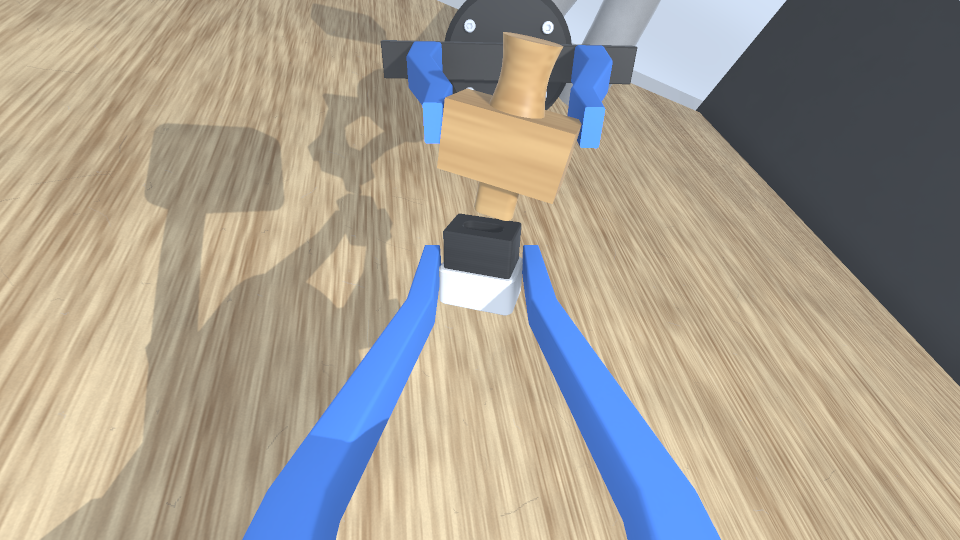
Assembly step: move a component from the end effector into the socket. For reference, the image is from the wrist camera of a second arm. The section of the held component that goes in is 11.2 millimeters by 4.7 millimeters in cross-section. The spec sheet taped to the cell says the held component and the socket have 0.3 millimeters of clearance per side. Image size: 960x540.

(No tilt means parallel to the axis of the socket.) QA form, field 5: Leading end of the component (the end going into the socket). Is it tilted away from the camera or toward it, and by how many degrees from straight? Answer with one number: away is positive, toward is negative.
3.0°
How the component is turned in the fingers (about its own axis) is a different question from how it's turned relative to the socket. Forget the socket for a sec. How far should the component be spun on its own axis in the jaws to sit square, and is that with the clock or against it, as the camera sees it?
16.1 degrees against the clock
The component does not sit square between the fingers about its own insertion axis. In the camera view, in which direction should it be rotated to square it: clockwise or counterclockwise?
Counterclockwise
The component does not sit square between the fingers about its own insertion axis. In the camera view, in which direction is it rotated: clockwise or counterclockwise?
Clockwise
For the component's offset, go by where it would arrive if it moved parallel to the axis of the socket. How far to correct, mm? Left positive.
2.6 mm
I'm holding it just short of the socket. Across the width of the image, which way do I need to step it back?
To the left.
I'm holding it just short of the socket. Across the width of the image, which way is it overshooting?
To the right.
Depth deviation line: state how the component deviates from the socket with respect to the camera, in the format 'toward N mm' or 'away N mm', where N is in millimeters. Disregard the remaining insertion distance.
toward 1.8 mm
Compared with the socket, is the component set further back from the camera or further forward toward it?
Further forward
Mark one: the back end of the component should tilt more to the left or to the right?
left
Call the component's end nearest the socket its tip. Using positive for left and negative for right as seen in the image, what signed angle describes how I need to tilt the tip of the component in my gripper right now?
-9.3°
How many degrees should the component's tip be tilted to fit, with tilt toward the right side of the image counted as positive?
9.3°
